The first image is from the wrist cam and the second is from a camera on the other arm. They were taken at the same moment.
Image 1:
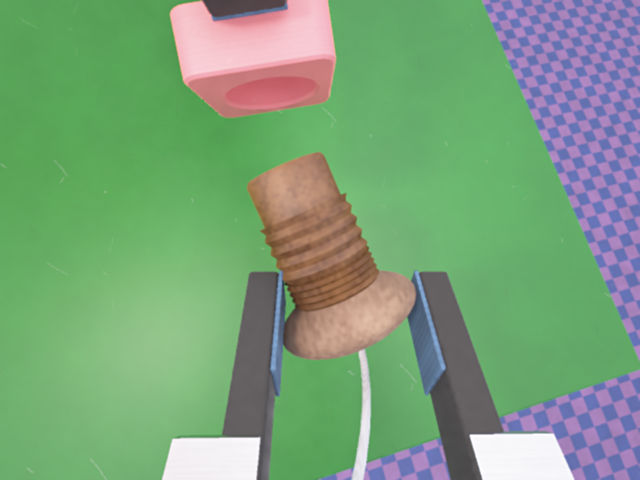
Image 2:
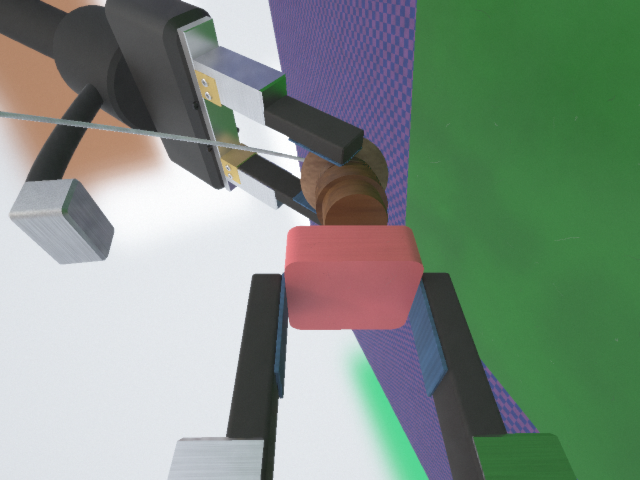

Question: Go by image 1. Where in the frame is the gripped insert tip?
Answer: [284, 169]
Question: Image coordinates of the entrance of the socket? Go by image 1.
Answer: [272, 94]
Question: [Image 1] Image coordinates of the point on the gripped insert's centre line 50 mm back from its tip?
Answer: [340, 295]
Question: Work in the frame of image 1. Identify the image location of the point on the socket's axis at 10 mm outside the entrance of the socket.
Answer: [277, 125]
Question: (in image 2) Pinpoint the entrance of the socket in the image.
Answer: [350, 264]
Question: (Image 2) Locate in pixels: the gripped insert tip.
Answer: [356, 223]
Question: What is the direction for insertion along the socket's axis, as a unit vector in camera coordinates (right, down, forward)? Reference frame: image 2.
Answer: [0.01, 0.71, -0.71]
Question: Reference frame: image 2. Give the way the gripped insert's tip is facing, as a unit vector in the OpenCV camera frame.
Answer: [0.03, 0.51, -0.86]
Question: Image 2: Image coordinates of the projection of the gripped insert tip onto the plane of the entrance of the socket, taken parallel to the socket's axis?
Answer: [361, 263]
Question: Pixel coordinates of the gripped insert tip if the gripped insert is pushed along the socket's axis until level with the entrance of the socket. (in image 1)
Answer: [272, 98]
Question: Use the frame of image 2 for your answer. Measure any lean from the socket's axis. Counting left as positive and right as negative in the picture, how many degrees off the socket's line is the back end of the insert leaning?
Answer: 3°
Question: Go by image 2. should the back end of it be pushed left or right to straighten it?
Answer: right
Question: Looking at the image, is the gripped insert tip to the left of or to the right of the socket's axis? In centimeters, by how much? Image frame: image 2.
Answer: right, 0.42 cm
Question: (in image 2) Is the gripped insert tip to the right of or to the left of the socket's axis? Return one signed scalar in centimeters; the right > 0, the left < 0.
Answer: +0.42
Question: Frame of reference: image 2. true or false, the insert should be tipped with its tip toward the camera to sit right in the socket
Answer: false
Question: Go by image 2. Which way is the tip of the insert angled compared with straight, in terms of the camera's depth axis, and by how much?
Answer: Toward the camera, 14°
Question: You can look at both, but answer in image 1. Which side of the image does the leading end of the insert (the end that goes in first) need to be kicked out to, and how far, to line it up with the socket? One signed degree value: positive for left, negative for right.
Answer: -14°
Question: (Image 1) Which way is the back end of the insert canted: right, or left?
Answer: It's canted right.
